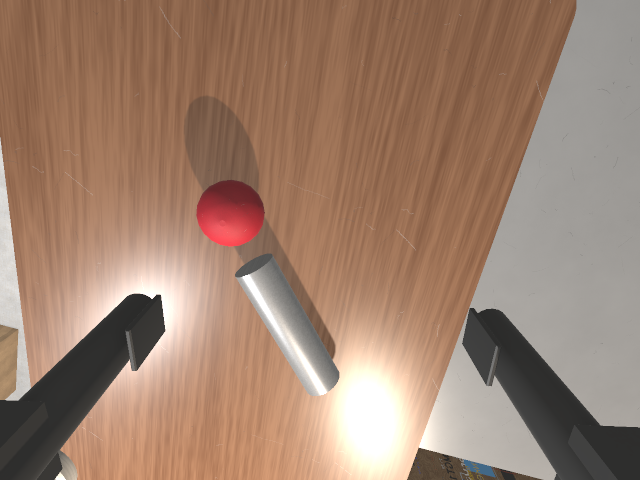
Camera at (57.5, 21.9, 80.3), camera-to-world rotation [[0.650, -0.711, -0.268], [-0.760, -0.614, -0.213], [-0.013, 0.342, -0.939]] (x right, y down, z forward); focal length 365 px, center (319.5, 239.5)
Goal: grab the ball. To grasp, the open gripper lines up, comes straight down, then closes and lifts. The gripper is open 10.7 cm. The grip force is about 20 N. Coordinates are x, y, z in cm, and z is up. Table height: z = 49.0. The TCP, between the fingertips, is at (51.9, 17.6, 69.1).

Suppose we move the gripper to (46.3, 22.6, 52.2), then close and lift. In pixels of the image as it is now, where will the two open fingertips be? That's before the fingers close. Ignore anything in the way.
(161, 211) and (295, 217)

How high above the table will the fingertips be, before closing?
3.2 cm

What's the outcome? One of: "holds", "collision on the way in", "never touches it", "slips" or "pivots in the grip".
holds

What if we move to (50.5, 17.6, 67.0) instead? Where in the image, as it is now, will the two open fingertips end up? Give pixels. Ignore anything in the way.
(166, 308) and (422, 319)

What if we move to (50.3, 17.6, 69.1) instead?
(140, 340) and (433, 353)

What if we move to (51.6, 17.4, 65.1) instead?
(199, 273) and (431, 283)

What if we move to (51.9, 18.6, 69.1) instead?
(139, 296) and (446, 309)
